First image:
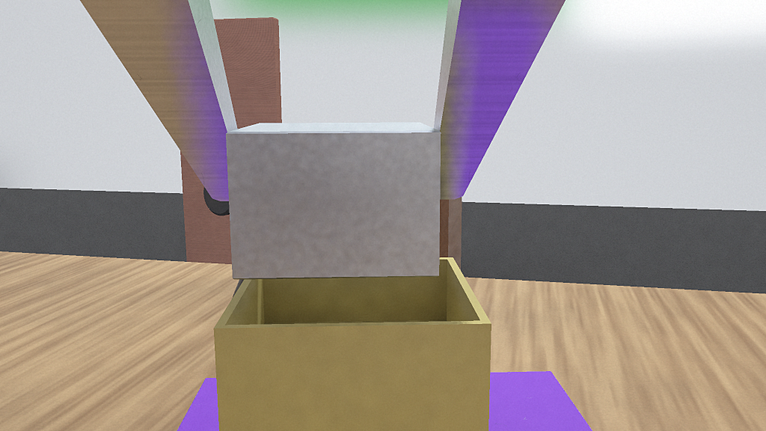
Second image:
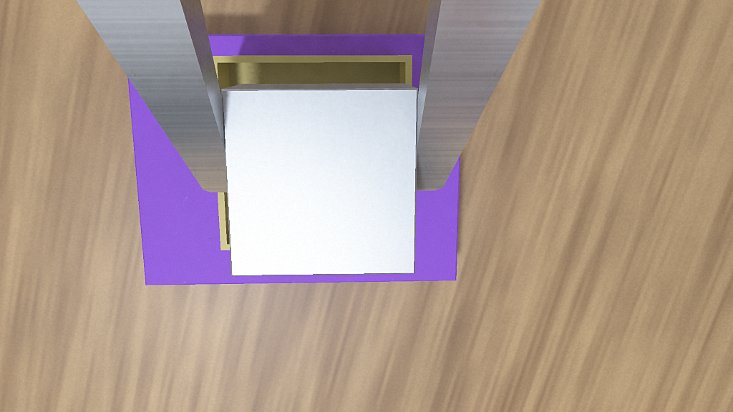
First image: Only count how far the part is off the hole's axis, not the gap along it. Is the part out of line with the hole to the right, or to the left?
left
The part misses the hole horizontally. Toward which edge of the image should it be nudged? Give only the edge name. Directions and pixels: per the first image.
right
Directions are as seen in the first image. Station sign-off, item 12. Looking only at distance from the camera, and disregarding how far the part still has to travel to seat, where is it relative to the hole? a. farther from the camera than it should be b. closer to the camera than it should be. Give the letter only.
a
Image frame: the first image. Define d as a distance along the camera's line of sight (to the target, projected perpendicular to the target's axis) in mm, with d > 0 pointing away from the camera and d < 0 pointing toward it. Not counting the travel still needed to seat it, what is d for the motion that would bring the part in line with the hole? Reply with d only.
-1
